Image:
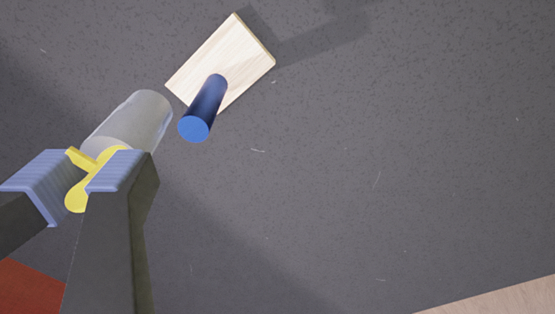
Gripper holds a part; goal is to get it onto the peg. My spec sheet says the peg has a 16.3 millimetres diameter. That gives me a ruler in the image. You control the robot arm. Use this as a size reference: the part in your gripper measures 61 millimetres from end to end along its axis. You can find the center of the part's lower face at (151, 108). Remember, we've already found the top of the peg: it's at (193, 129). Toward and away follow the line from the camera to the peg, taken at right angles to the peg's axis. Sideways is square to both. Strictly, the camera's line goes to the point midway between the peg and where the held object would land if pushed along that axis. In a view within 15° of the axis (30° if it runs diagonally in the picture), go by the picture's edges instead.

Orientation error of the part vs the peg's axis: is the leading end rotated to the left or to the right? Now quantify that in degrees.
Left, 2°
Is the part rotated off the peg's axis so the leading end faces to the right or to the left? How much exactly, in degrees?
Left, 2°
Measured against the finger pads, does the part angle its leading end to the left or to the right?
Left
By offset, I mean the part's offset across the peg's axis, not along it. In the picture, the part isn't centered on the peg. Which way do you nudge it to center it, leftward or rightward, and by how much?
Rightward, 22.1 mm
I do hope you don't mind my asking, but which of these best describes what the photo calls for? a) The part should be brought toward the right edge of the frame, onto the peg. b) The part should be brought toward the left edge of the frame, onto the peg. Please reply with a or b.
a
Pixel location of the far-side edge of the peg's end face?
(185, 139)
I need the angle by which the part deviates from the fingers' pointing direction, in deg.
2°
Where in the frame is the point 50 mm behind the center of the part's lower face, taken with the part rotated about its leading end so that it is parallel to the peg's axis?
(95, 172)
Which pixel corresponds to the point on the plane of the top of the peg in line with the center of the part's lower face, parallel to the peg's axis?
(153, 106)
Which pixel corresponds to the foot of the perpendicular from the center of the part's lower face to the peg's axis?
(191, 132)
